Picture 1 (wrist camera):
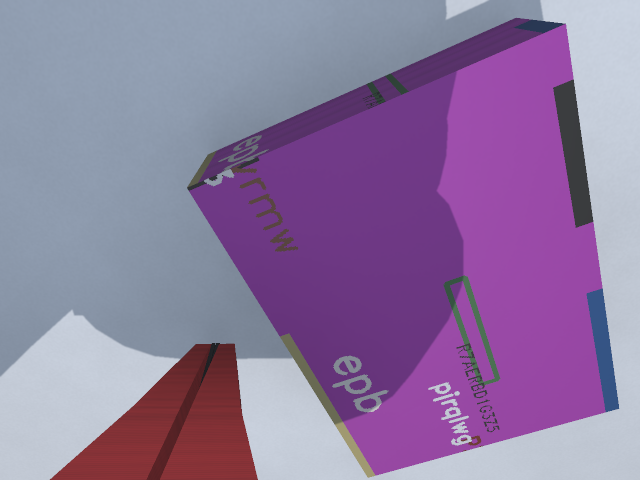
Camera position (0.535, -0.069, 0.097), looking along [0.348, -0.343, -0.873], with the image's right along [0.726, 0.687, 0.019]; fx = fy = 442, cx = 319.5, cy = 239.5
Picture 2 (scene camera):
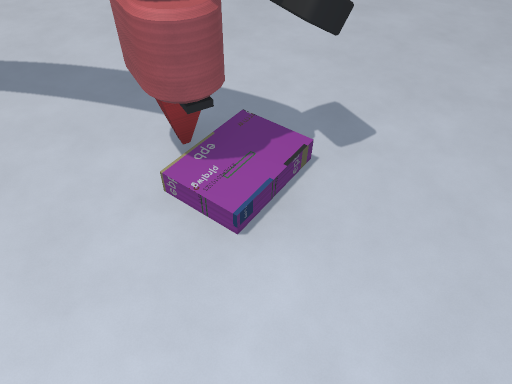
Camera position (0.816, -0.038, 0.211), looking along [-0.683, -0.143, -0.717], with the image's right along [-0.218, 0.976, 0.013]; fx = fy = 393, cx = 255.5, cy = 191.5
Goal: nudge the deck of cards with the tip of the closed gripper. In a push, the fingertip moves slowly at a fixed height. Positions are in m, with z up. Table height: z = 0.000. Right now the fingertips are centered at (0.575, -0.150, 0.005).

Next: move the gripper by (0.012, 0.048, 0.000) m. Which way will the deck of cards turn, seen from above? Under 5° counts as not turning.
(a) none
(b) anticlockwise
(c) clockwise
c

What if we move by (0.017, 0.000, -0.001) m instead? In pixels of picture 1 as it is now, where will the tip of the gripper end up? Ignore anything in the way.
(265, 378)

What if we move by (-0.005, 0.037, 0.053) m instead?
(278, 458)
